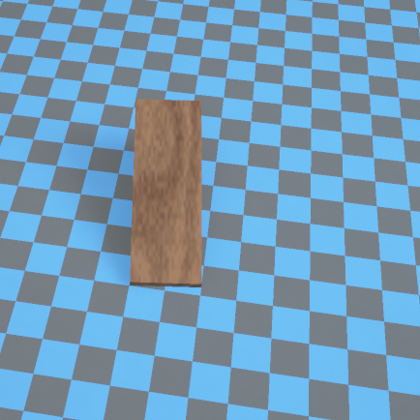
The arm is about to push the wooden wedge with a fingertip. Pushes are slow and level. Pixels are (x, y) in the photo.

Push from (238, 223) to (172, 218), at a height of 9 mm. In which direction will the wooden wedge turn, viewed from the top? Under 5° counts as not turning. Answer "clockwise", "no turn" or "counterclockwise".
clockwise
